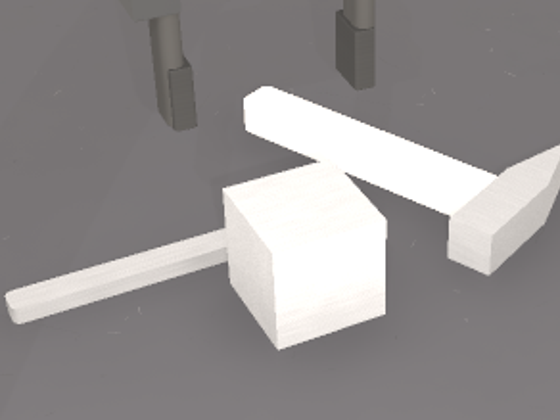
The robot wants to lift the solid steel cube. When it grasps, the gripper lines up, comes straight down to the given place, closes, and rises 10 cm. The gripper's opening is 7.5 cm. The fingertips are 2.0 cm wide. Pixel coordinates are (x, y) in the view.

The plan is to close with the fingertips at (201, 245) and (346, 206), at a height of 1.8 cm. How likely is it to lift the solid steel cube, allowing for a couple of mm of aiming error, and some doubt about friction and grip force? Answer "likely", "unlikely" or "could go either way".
could go either way
